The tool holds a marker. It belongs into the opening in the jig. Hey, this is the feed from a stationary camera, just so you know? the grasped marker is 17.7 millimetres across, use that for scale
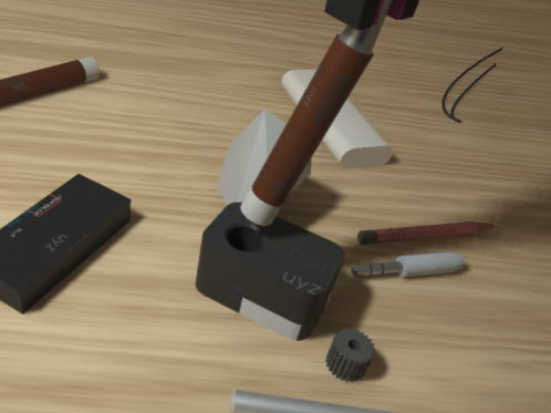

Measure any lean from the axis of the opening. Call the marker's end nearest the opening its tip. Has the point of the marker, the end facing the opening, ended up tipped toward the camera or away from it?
Toward the camera

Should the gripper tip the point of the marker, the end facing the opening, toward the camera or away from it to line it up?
Away from it

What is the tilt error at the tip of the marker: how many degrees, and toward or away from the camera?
9° toward the camera

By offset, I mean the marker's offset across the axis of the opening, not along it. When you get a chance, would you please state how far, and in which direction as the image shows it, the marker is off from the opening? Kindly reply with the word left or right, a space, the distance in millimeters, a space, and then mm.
right 2.6 mm

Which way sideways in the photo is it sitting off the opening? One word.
right

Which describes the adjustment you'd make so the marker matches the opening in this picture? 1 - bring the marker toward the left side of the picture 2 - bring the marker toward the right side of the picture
1

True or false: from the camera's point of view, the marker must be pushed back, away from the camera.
False

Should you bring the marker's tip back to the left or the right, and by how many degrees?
The right, 15°
